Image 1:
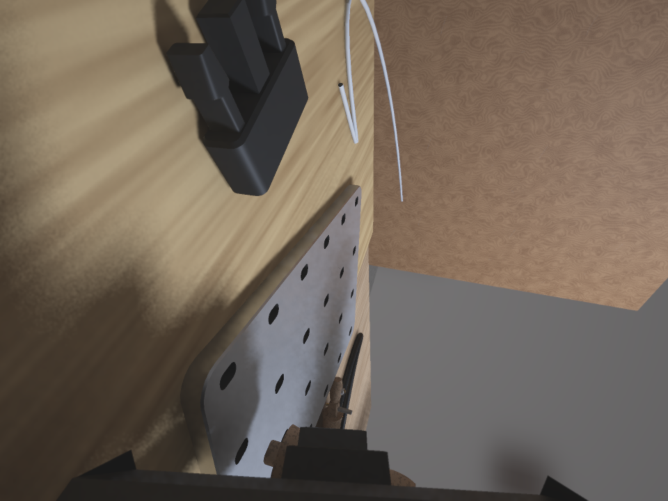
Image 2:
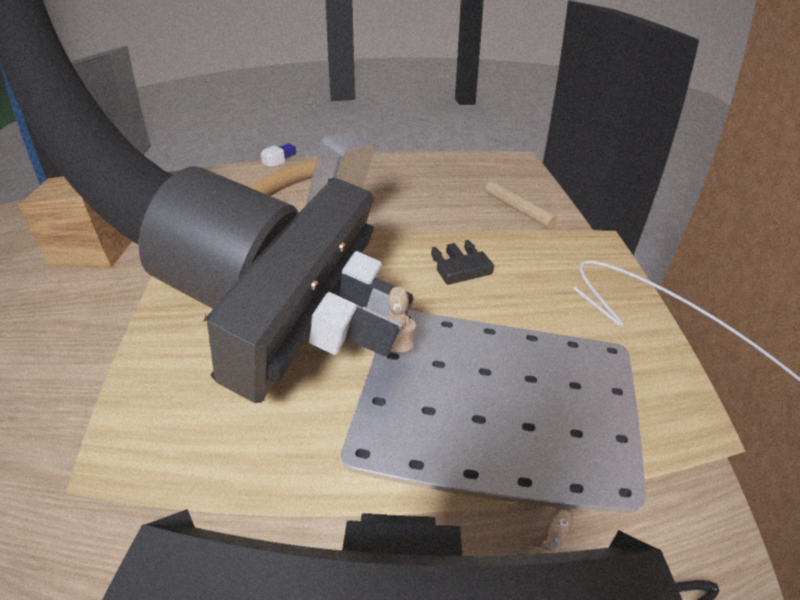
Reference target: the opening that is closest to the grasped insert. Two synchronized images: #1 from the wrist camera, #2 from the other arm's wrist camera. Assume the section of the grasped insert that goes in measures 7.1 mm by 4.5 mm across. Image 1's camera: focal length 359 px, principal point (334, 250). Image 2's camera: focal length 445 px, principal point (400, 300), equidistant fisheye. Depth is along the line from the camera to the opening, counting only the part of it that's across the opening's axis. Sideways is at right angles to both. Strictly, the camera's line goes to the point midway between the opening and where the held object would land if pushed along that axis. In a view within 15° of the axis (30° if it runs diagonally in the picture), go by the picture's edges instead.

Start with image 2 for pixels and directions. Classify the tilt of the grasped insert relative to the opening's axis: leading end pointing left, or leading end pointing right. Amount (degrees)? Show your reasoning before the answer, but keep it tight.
Leading end at (396, 348)
30 mm back along its center line: (398, 312)
If it were straight, that would be at (397, 311)
The difference has a component of 0.9 px right
At about 1.86 px/mm, that's 0.9 / 1.86 = 0.5 mm
Its rear end leans asin(0.5 / 30) = 1° that way, so its leading end points left
Final answer: 1 degree left
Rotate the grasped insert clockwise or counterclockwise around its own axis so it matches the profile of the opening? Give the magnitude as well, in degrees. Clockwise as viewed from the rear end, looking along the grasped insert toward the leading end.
8 degrees clockwise
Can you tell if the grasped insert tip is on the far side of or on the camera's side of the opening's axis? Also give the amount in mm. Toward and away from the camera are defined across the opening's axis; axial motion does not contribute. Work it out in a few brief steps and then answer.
Image 2: leading end at (396, 348), opening at (392, 356)
Image 1: leading end at (268, 451), opening at (241, 450)
Let g be the gap along the axis, d the offset away from image 2's camera, and s the offset to the right in image 2
s ≈ 2.4 mm
In image 2 it looks 4.7 mm out along the axis: 0.64 g + 0.77 d - 0.01 s = 4.7
In image 1 it looks 7.9 mm out along the axis: 0.94 g - 0.34 d + 0.09 s = 7.9
Solving: g = 8.0 mm, d = -0.5 mm
Final answer: 0.5 mm to the camera's side
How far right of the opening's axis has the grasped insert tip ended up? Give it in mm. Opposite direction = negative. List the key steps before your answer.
Leading end at (396, 348), opening at (392, 356)
Gap along the axis ≈ 8.1 mm
Pushed straight in, it lands at (396, 357)
Its miss has a component of 3.9 px right
Scale that way ≈ 1.67 px/mm
Offset = 3.9 / 1.67 = 2.3 mm
Final answer: 2.3
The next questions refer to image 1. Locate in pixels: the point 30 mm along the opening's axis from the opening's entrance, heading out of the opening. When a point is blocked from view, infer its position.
(331, 481)
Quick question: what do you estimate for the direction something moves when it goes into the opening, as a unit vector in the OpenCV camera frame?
[-0.95, -0.16, 0.26]
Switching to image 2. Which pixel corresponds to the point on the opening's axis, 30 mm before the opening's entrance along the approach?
(392, 321)
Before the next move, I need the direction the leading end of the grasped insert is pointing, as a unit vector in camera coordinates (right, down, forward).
[-0.02, 0.73, 0.69]
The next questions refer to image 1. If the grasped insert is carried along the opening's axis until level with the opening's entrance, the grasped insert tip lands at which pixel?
(245, 444)
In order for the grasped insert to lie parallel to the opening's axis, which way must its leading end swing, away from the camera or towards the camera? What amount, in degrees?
1 degree away
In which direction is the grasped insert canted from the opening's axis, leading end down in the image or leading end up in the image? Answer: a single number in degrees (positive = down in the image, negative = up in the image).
1
